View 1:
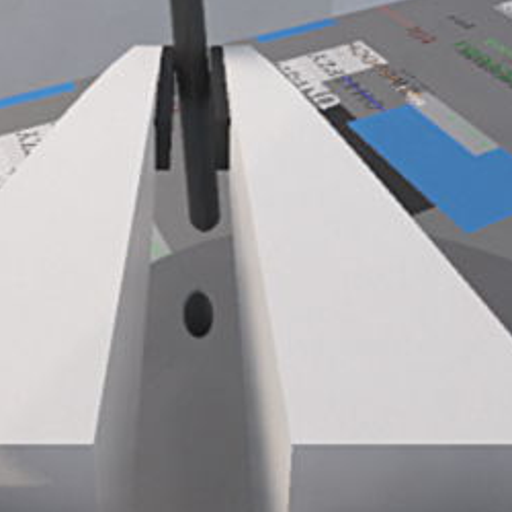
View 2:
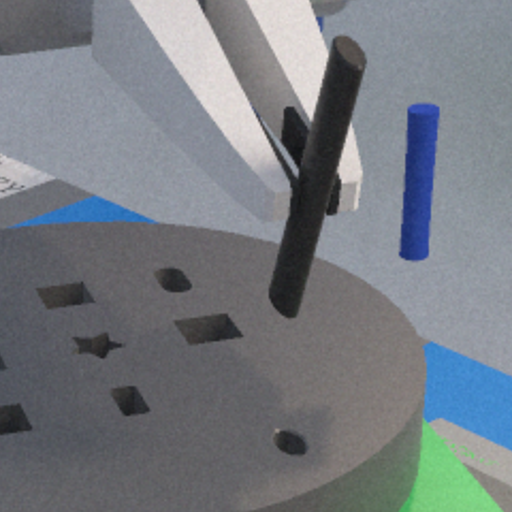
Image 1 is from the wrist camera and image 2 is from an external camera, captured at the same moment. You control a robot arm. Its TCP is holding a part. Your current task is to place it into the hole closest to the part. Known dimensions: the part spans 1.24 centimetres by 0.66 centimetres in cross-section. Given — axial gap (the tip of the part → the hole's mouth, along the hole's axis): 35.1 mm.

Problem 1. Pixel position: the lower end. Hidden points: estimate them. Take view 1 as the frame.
[205, 218]
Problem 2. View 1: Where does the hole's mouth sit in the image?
[198, 312]
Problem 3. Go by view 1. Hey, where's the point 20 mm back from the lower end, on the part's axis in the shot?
[197, 126]
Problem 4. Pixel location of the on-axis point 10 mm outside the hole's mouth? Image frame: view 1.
[199, 283]
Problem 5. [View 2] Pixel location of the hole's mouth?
[289, 441]
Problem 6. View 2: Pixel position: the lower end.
[283, 302]
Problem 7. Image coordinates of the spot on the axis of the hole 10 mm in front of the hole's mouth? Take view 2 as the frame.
[291, 405]
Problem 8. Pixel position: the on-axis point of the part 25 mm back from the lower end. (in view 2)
[305, 218]
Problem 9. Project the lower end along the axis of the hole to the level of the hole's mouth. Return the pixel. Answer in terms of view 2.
[279, 432]
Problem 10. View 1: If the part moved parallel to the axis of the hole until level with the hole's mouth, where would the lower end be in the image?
[203, 330]
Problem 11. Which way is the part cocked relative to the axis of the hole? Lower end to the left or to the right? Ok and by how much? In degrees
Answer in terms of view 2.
10° left
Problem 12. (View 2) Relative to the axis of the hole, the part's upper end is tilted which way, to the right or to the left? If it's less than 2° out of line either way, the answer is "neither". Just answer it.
Right
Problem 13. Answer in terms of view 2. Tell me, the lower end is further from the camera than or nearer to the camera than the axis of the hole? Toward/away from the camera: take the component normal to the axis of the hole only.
Further
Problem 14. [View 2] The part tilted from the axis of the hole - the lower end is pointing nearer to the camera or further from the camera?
Further
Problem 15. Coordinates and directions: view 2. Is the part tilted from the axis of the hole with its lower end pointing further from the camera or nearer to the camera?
Further
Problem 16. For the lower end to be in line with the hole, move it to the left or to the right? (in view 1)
Left
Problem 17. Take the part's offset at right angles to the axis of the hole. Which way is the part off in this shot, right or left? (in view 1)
It's off to the right.
